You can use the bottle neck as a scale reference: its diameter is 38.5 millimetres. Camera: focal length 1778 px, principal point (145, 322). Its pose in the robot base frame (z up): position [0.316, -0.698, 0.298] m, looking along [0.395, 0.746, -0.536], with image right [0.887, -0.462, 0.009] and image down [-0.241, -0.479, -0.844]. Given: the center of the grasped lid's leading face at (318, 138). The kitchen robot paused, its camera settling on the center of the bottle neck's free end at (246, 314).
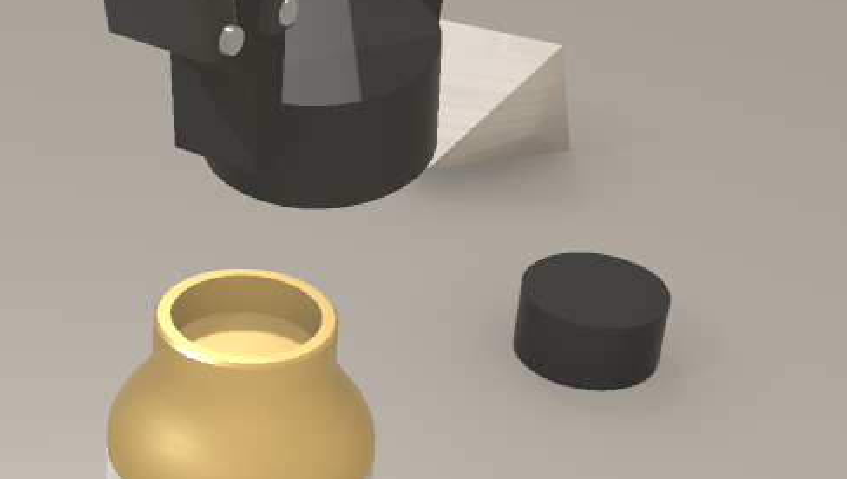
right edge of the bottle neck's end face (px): (335, 319)
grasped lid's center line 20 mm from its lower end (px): (318, 47)
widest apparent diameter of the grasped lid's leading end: 235 px
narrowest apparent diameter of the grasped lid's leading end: 135 px
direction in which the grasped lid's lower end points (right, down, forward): [0.07, 0.75, 0.65]
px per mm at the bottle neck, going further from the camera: 2.6
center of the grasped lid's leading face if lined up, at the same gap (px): (255, 106)
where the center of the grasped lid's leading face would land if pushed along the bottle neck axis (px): (304, 350)
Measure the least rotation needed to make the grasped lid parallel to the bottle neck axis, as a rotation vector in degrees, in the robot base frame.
[-6, 8, 0]
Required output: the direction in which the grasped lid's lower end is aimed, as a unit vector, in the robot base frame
[0.14, 0.10, -0.99]
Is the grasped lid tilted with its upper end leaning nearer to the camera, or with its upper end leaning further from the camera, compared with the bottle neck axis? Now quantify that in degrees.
nearer, 9 deg
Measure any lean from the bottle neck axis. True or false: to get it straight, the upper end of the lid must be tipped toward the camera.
False
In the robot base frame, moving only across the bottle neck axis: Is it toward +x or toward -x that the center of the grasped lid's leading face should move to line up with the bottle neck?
-x
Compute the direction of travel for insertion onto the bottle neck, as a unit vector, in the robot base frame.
[0.00, 0.00, -1.00]
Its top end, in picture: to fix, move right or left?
right
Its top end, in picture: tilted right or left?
left
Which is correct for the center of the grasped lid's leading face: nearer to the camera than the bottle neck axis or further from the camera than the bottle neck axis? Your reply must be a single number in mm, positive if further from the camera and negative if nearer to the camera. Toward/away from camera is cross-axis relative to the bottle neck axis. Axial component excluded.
-12.5
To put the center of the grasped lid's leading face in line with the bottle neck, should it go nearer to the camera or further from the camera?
further
